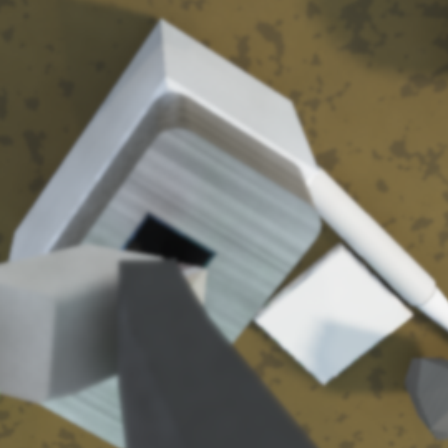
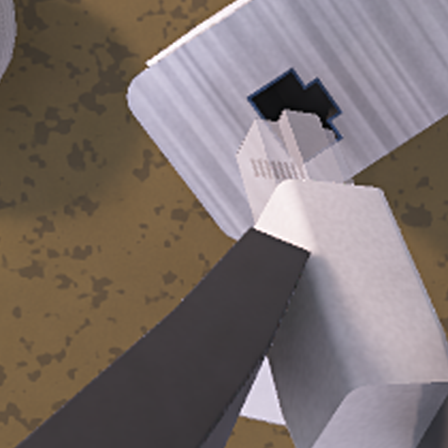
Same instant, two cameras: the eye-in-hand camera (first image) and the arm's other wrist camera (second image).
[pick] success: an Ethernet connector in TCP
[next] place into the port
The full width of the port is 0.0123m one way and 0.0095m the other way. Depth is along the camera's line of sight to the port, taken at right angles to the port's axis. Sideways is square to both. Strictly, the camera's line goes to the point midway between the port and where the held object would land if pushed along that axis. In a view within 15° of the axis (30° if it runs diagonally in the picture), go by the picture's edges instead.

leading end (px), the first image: [170, 284]
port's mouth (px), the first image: [168, 251]
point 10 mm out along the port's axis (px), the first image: [170, 281]
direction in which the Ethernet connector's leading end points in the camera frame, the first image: [0.50, -0.05, 0.87]
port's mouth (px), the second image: [295, 118]
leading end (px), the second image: [284, 141]
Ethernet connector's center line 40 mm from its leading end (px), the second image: [372, 393]
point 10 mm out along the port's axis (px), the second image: [286, 137]
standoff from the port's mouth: 11 mm
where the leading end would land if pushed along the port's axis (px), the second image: [294, 119]
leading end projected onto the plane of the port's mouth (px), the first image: [168, 250]
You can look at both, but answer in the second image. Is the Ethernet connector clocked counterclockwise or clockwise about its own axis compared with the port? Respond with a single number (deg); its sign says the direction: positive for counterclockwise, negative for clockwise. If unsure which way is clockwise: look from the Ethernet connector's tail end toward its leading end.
33
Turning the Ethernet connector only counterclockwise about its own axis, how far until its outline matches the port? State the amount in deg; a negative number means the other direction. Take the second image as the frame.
-33
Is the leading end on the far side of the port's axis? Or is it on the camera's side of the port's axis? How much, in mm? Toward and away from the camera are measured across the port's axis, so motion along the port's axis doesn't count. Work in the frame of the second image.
0 mm
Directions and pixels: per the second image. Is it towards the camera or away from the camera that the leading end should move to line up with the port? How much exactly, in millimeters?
0 mm
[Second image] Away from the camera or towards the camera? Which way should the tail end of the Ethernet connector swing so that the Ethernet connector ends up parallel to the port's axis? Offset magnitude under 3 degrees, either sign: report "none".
towards
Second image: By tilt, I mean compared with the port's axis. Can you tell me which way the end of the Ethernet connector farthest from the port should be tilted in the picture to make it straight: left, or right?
Left
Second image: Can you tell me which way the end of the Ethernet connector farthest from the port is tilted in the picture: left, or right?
Right
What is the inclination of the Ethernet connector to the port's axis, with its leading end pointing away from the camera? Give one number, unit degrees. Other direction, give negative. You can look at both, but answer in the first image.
20
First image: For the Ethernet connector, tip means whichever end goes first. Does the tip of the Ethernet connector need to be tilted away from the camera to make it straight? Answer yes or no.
no
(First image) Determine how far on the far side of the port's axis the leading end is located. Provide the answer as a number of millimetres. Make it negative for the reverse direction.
0
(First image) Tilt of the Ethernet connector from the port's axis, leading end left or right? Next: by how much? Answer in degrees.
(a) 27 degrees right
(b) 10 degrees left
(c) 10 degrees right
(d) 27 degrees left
a
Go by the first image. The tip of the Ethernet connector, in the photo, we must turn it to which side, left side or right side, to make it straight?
left
